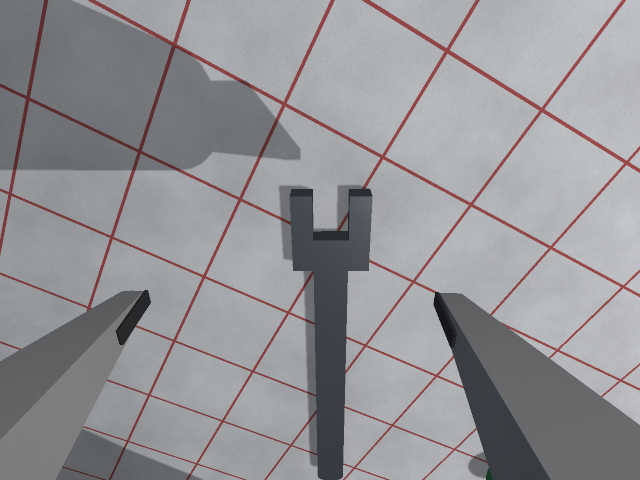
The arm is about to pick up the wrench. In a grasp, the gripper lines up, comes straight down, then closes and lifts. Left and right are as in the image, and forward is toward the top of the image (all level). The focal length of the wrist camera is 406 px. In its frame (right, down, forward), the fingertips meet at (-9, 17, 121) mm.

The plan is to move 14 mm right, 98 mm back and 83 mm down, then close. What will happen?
It's held firmly, and lifts cleanly.

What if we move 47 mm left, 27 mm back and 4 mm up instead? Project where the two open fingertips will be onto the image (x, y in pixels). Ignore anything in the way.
(18, 370) and (280, 373)

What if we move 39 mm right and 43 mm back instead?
(284, 400) and (530, 402)
